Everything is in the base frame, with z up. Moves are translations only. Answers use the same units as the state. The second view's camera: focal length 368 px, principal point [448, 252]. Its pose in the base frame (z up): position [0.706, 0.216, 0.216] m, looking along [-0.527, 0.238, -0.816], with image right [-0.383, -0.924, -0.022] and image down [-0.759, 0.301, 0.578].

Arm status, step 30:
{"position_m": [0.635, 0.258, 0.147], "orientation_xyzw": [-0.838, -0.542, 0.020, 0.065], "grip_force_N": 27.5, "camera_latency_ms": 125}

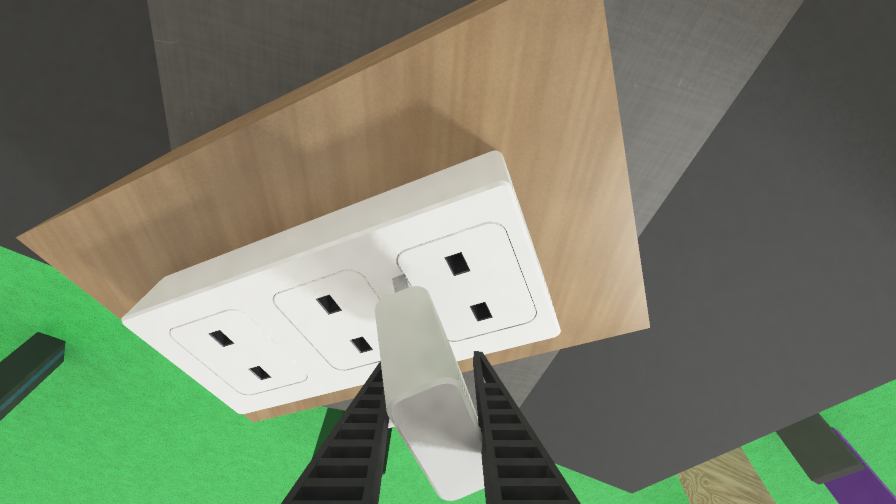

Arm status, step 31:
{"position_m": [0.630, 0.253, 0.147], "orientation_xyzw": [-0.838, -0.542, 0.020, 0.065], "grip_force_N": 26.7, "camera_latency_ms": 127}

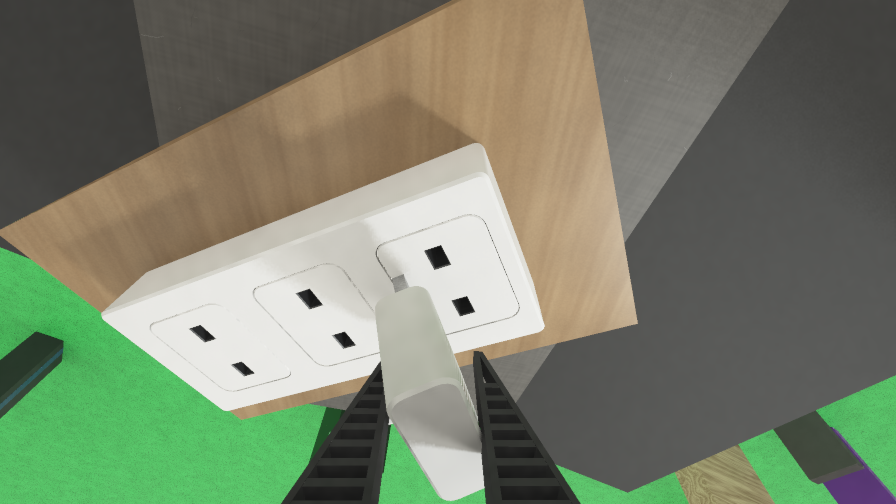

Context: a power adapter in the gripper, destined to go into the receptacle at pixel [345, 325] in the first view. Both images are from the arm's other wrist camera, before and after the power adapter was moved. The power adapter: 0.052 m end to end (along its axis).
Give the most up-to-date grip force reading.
26.7 N
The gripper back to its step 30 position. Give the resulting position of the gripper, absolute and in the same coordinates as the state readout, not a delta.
[0.635, 0.258, 0.147]
